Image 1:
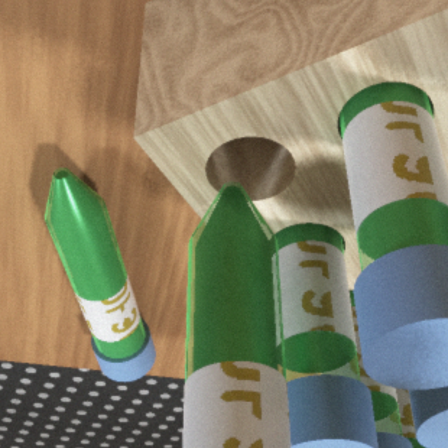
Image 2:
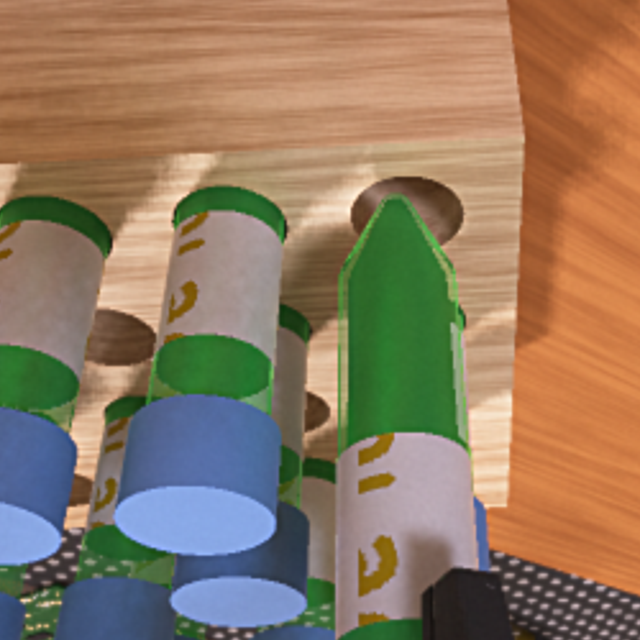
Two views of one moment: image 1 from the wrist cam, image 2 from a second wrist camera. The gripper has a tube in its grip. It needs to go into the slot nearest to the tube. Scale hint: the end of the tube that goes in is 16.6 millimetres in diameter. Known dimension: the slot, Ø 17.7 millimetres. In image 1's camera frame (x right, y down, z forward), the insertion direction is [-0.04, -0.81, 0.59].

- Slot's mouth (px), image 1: (250, 170)
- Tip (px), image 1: (232, 188)
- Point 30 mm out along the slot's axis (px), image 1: (255, 295)
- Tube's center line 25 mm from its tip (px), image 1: (234, 290)
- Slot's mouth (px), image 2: (407, 216)
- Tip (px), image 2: (395, 202)
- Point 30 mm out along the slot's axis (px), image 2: (411, 377)
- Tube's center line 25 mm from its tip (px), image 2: (399, 337)
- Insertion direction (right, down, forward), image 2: [-0.04, -0.81, 0.59]
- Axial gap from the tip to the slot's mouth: 1.5 mm
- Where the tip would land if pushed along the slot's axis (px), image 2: (395, 195)
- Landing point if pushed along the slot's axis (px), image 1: (232, 183)

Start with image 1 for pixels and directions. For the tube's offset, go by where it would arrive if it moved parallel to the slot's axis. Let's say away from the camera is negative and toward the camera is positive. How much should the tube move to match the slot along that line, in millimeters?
+3.5 mm

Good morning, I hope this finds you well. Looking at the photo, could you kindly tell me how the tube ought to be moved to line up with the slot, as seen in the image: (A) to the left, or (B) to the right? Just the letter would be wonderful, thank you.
B
